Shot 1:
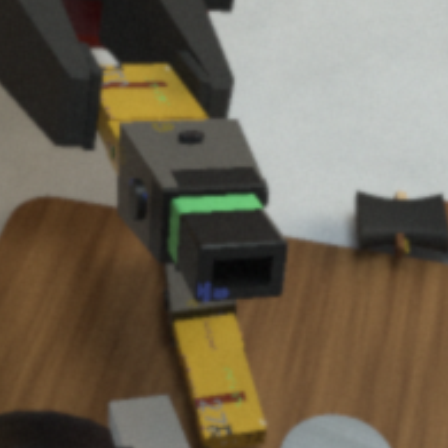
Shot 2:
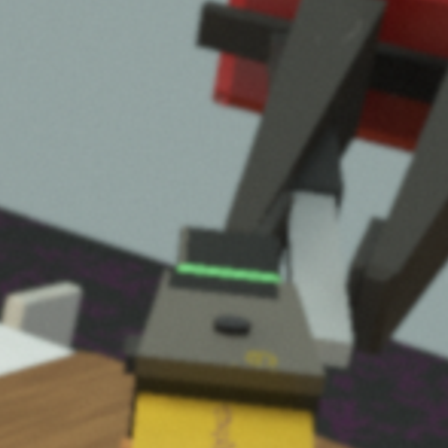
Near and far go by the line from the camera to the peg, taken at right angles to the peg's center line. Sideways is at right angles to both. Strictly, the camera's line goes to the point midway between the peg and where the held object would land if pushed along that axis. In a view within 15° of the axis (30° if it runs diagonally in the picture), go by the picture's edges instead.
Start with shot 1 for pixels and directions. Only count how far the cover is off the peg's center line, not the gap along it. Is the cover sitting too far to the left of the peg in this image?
No
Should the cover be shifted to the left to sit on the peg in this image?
Yes
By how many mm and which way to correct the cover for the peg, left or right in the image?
21 mm left
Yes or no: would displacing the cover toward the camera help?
No
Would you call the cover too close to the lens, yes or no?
Yes
